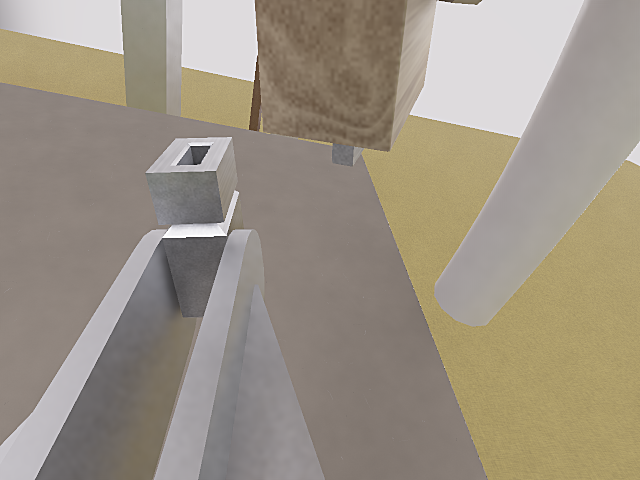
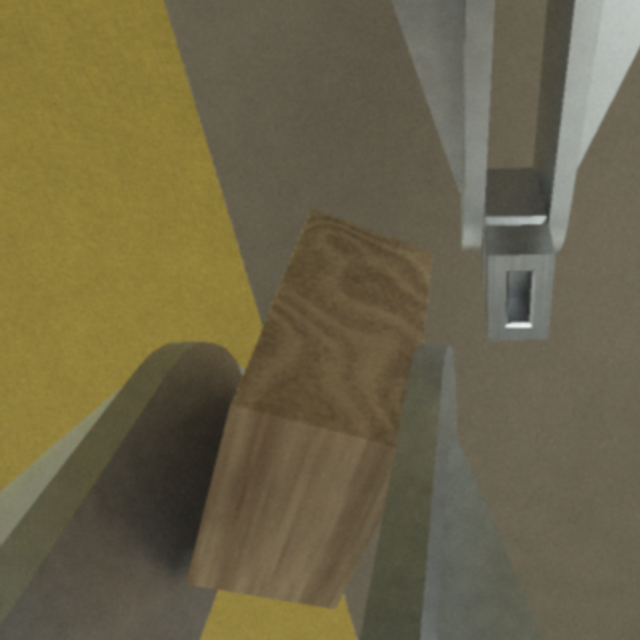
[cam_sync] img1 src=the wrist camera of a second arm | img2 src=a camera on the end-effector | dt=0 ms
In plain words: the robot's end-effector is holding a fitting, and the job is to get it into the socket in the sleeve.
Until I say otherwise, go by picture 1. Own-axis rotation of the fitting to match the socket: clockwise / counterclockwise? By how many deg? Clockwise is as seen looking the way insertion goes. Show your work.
Across its tip, its midline runs from (342, 150) to (361, 153)
Matched to the socket, that would run from (341, 152) to (361, 151)
So it's rolled about 24° clockwise
Answer: Counterclockwise, 24°

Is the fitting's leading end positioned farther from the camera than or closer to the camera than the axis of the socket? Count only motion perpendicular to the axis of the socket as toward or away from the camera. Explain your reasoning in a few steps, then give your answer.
Picture 1: tip at (351, 151), socket at (193, 152)
Picture 2: tip at (352, 287), socket at (519, 300)
Let g be the gap along the axis, d the offset away from picture 1's camera, and s the offset to the right in picture 1
s ≈ 19.9 mm
In picture 1 it looks -2.0 mm out along the axis: 0.95 g + 0.3 d - 0.06 s = -2.0
In picture 2 it looks -4.3 mm out along the axis: 0.62 g + 0.78 d - 0.06 s = -4.3
Solving: g = 0.5 mm, d = -4.4 mm
Answer: Closer

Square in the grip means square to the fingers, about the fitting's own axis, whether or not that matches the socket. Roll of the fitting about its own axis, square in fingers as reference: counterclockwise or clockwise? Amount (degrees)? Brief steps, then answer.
Across its tip, its midline runs from (342, 150) to (361, 153)
Square in the fingers, that would run from (341, 152) to (361, 151)
So it's rolled about 24° clockwise
Answer: Clockwise, 24°

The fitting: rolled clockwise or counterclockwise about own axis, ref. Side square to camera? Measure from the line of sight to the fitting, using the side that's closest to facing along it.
Clockwise

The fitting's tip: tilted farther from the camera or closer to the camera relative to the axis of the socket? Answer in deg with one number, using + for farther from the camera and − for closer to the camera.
7

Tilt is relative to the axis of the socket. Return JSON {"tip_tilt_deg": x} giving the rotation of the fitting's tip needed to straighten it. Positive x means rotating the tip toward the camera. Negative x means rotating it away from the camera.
{"tip_tilt_deg": 7}
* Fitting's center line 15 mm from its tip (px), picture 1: (360, 13)
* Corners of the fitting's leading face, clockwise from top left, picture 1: (351, 138), (369, 141), (352, 167), (331, 163)
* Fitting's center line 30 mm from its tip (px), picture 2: (303, 474)
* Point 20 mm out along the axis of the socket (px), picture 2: (537, 420)
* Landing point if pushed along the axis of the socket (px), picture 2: (352, 284)
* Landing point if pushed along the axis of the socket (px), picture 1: (351, 156)
